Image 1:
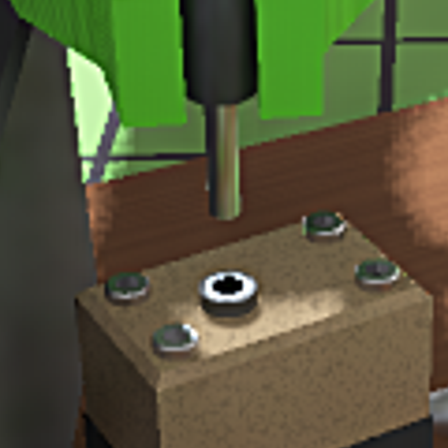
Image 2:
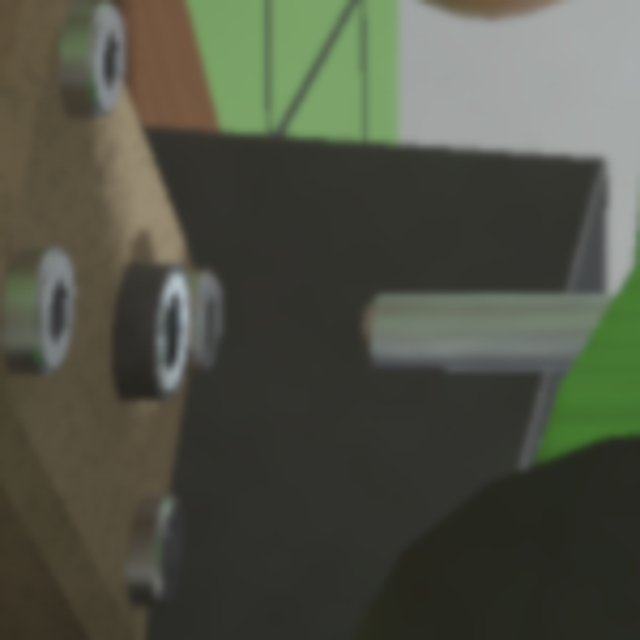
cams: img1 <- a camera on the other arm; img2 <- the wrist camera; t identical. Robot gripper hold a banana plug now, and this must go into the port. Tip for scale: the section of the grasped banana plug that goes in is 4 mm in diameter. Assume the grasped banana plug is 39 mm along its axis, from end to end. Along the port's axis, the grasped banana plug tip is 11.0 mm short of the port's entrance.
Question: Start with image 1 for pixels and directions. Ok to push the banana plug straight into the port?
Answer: Yes. It's lined up and straight, so guide it straight in.
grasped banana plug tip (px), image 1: (224, 215)
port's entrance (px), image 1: (228, 286)
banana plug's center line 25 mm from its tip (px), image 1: (217, 37)
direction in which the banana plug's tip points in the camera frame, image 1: [-0.01, 0.79, 0.61]
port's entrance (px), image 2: (172, 331)
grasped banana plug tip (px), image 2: (367, 330)
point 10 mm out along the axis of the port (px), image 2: (350, 331)
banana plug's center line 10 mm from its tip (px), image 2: (544, 331)
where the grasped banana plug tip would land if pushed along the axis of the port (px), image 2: (172, 330)
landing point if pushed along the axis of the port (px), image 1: (228, 286)
